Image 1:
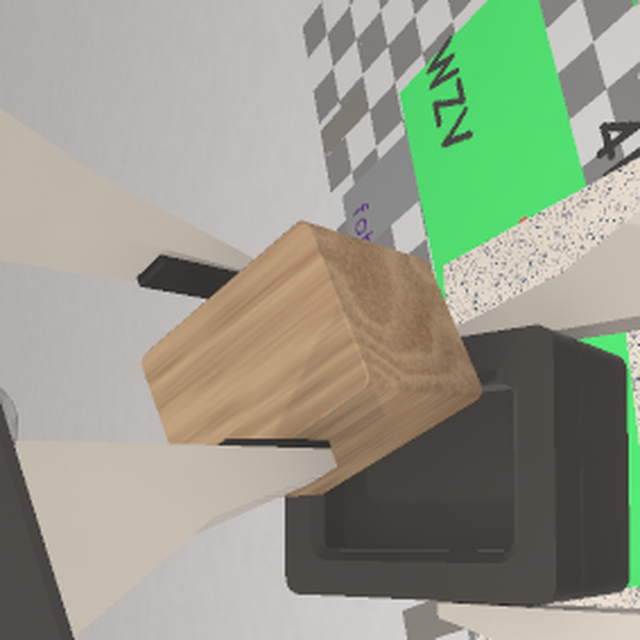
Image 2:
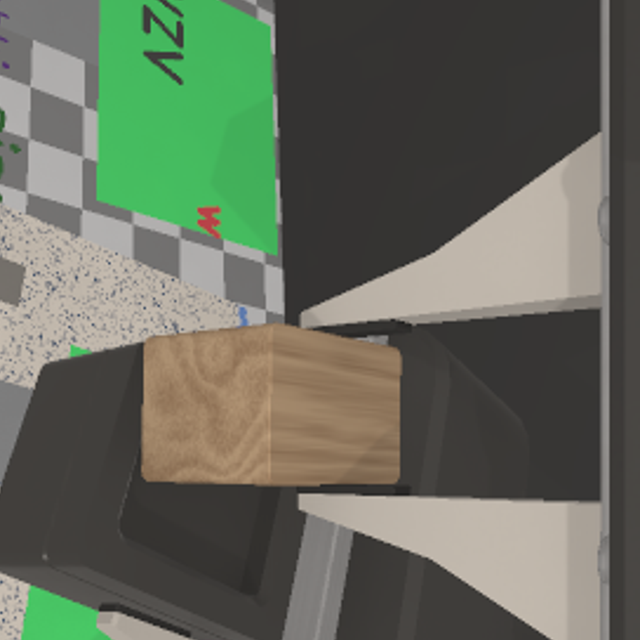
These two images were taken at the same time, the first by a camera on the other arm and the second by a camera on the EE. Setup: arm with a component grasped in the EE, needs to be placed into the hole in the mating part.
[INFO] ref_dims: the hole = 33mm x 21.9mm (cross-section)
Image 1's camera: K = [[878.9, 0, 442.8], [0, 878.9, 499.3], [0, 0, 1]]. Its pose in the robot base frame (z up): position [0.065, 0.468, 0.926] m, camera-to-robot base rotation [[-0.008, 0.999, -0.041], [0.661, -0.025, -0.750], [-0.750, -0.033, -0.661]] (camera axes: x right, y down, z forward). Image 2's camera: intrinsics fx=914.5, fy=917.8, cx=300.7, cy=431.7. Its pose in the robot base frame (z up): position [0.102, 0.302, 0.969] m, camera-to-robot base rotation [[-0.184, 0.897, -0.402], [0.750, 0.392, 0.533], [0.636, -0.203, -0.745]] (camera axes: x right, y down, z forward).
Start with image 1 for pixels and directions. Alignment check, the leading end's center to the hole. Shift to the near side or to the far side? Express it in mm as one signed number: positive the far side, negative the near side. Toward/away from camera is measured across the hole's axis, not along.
-7.7
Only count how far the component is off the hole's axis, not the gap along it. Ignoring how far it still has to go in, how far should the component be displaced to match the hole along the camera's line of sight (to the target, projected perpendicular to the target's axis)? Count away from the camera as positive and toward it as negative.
-7.7 mm
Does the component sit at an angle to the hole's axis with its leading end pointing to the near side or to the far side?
Far side
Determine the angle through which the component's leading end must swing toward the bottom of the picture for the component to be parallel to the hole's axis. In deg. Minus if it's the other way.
4
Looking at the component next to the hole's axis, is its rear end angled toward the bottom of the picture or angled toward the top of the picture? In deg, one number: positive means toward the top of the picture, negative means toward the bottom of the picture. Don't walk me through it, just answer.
-4
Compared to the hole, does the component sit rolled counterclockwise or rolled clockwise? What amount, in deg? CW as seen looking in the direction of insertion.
23 deg counterclockwise
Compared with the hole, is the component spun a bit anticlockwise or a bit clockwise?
anticlockwise
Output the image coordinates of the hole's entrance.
(405, 471)
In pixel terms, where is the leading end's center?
(368, 382)
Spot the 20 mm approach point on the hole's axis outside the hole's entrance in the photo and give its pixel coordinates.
(304, 463)
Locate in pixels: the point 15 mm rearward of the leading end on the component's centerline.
(296, 374)
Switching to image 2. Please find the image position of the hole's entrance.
(215, 502)
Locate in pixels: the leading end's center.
(217, 414)
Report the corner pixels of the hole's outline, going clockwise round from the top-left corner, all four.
(161, 394), (289, 478), (264, 600), (122, 532)
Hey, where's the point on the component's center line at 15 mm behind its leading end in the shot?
(291, 411)
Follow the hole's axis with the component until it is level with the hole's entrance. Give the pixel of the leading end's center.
(211, 414)
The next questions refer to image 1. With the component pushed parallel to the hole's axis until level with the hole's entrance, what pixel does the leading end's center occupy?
(374, 383)
